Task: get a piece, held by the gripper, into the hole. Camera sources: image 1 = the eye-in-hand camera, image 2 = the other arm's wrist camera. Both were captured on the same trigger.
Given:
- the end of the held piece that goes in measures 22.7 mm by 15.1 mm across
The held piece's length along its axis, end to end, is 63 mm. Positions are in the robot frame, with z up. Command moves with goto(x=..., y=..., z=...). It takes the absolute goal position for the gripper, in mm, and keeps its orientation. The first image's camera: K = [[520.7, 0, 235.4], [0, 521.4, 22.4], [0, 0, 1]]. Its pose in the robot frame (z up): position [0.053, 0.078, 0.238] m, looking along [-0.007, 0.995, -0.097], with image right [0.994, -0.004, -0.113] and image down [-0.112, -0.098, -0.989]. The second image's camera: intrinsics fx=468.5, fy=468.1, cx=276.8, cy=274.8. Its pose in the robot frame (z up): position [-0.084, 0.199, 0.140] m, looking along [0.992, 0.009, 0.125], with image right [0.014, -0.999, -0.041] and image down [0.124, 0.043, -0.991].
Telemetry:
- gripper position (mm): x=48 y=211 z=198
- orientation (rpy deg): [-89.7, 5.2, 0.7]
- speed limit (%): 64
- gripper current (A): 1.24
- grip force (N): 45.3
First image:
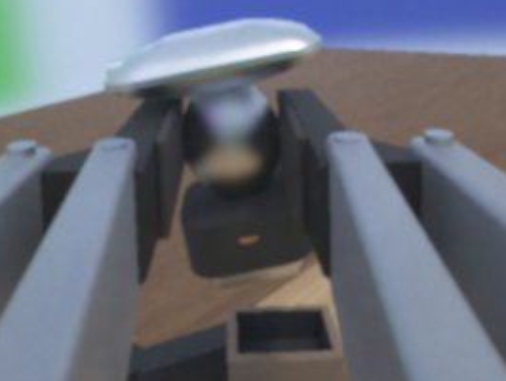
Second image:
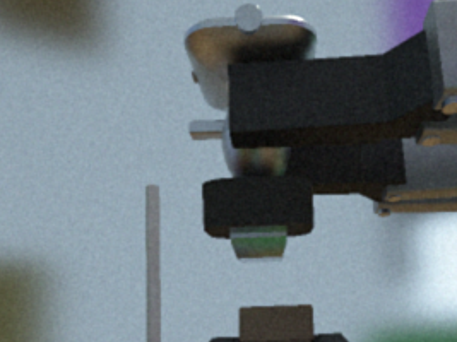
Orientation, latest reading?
[-89.7, 5.2, 0.7]
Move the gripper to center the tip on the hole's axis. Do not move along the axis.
goto(x=53, y=207, z=197)
